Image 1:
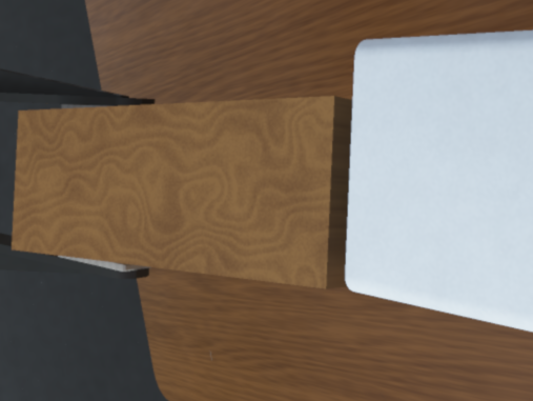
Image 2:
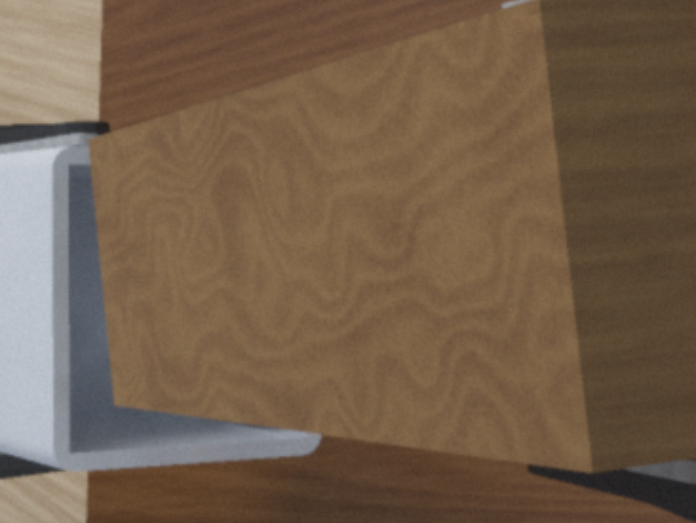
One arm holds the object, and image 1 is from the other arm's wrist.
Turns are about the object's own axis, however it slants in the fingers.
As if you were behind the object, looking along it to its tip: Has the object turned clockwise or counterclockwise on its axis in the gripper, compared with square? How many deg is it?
5° counterclockwise
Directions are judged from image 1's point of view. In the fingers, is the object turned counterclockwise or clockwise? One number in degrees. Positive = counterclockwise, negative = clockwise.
-5
